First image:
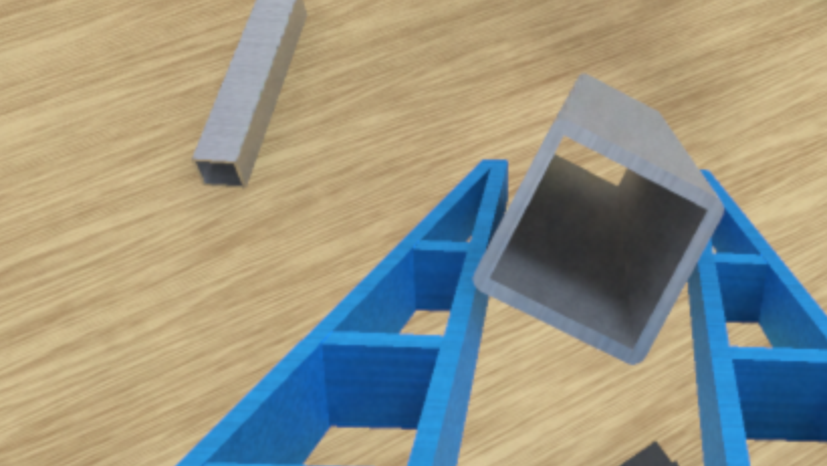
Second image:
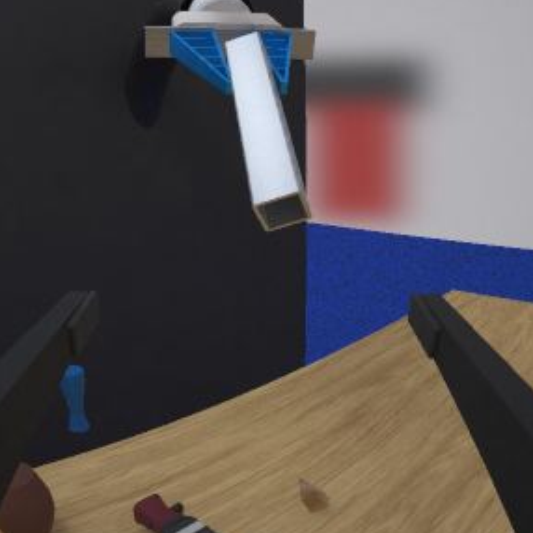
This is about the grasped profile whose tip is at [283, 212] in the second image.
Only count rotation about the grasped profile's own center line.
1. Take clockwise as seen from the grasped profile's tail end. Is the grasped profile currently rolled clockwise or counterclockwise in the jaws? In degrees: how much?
Clockwise, 25°

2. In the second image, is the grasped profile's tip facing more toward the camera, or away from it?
Toward

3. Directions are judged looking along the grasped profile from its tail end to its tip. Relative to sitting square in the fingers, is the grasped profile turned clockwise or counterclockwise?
Clockwise

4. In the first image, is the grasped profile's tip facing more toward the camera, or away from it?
Away

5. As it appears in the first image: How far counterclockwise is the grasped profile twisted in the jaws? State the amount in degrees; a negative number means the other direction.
-25

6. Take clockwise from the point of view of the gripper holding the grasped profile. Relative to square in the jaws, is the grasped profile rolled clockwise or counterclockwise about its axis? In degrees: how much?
Clockwise, 25°
